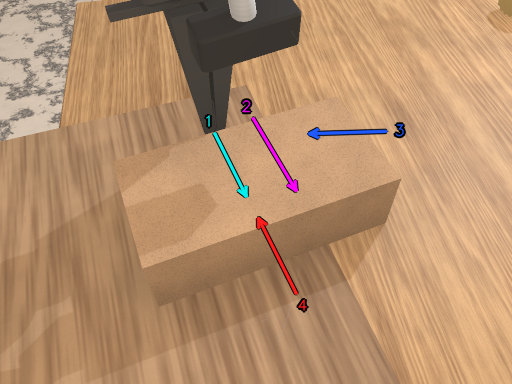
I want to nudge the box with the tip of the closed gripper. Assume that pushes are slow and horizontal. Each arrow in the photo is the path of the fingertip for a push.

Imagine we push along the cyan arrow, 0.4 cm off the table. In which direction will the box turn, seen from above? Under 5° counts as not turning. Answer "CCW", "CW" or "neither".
neither
